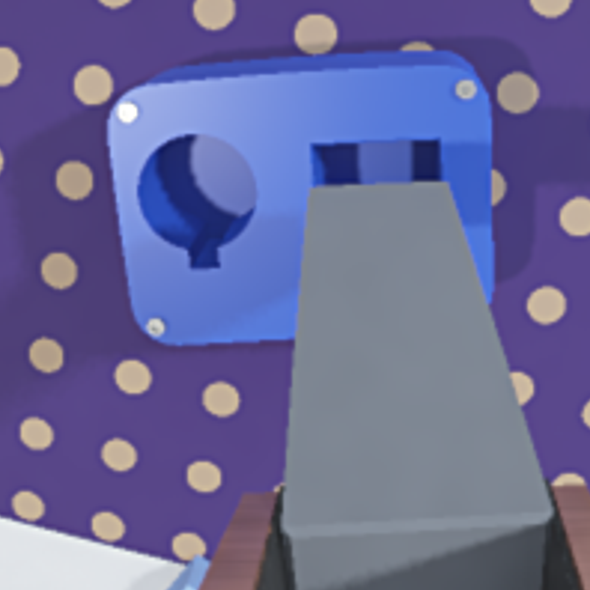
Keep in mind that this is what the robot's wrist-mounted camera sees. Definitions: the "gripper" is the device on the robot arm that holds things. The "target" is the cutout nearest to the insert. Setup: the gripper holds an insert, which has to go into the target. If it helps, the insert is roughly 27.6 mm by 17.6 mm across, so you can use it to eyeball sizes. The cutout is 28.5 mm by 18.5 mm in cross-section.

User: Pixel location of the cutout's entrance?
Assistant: [377, 181]
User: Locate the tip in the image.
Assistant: [379, 223]
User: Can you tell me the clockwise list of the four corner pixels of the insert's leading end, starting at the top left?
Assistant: [313, 189], [442, 184], [443, 257], [317, 263]
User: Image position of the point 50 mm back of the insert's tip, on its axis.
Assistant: [390, 328]
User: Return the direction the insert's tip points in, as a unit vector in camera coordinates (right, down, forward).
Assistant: [-0.08, -0.56, 0.83]
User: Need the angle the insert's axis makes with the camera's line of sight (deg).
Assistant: 19°
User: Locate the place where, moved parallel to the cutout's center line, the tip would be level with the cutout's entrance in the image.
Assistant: [381, 192]
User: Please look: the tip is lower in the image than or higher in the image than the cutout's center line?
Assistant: lower
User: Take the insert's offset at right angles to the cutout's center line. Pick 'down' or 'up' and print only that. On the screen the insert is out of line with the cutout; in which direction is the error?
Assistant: down
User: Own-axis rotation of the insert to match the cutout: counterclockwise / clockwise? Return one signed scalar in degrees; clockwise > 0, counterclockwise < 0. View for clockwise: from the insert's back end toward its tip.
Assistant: -1
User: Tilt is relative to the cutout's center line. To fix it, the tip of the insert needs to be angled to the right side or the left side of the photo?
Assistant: It needs to be angled to the right side.
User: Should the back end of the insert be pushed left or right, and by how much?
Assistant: Left, 3°
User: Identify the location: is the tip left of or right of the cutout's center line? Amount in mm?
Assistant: right, 1 mm
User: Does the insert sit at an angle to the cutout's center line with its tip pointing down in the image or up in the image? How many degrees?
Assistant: up, 4°
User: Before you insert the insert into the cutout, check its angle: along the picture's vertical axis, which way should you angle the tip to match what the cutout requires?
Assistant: Down
